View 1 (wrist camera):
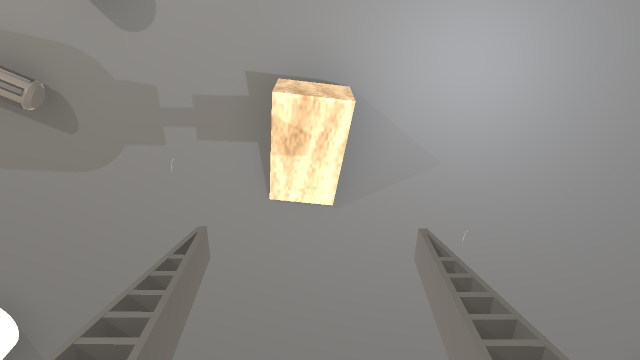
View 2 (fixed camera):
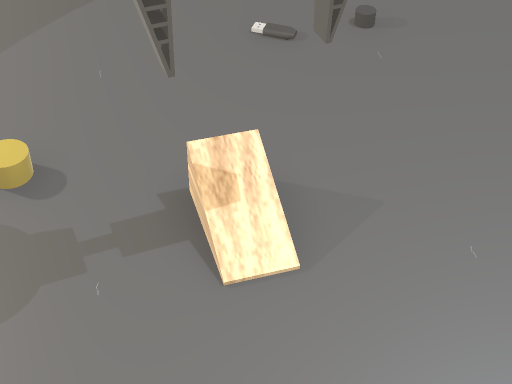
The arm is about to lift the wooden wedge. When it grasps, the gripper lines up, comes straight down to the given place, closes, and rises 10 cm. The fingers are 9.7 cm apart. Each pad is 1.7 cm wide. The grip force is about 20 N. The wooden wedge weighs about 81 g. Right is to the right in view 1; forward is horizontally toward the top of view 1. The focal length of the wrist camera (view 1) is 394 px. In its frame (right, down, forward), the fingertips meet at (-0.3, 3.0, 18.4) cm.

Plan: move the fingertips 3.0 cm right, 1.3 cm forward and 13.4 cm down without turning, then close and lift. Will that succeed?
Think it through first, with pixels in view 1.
Open fingertips: (289, 128) and (416, 130)
Their height above the table: 0.9 cm
Way in: a finger hits the wooden wedge at (286, 128).
Answer: No
